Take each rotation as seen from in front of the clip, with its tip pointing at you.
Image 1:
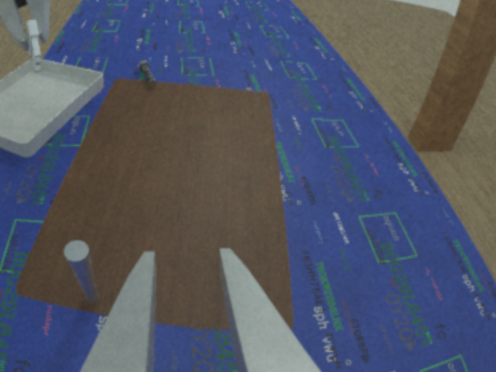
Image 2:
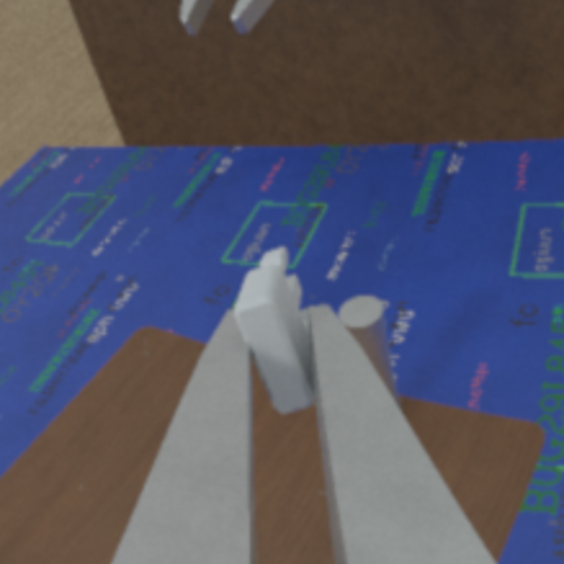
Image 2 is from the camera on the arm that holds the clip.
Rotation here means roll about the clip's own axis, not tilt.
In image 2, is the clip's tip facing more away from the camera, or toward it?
away
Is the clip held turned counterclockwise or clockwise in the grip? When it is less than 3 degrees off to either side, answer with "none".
clockwise
